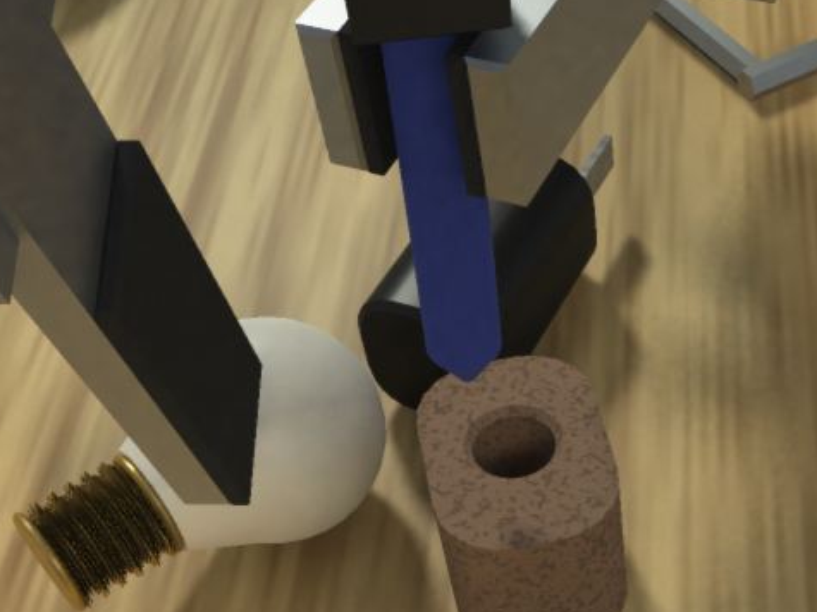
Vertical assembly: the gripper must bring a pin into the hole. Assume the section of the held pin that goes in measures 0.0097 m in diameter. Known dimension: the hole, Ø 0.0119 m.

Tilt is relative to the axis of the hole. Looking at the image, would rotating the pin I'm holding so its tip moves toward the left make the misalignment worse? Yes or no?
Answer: Yes
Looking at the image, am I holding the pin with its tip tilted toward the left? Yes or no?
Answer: Yes
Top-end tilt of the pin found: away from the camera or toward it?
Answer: The top end is tilted 2° toward the camera.
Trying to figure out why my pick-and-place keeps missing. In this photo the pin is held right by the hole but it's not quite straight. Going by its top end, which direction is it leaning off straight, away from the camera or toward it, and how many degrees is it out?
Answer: Toward the camera, 2°
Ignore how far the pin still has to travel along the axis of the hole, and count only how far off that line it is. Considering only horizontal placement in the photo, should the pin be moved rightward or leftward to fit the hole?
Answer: It should be moved rightward.
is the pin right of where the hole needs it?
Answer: no
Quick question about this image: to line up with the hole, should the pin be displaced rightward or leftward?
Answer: It should be displaced rightward.
